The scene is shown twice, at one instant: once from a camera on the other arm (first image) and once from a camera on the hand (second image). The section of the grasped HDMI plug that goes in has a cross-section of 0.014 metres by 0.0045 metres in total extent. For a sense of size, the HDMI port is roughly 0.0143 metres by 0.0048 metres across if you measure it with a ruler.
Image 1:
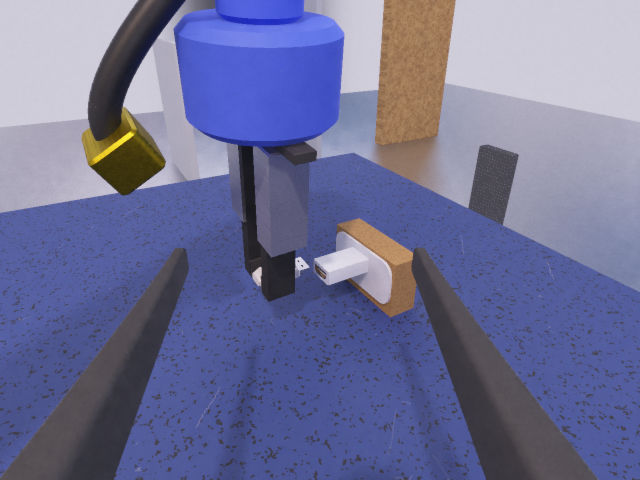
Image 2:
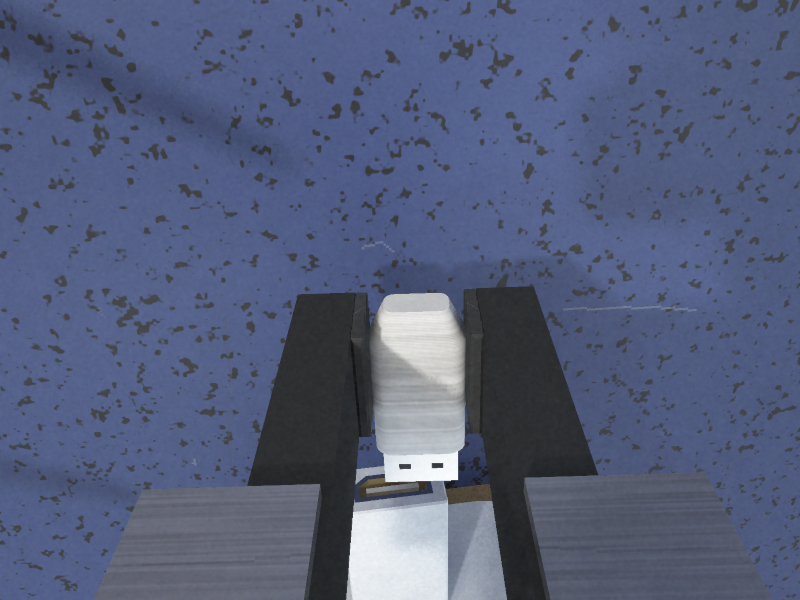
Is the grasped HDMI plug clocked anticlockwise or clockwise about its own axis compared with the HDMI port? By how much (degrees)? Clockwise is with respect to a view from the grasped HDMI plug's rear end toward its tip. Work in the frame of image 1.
7° clockwise

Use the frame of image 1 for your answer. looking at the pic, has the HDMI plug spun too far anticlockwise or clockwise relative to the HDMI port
clockwise

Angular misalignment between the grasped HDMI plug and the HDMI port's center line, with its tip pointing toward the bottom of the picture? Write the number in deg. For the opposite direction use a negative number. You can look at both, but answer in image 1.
0
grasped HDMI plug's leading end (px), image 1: (305, 264)
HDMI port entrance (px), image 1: (320, 272)
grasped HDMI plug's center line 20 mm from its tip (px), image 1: (280, 271)
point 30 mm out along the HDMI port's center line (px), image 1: (284, 283)
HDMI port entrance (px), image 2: (392, 485)
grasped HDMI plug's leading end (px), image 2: (421, 473)
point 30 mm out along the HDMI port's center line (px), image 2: (385, 373)
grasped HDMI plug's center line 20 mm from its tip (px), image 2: (419, 394)
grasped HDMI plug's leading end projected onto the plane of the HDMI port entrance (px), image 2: (422, 508)
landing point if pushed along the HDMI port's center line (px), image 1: (316, 260)

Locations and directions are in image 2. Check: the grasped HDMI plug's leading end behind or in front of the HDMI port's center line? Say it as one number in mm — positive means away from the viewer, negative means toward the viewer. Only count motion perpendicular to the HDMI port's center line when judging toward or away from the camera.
-6.5

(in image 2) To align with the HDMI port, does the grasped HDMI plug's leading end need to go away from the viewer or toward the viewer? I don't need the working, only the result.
away
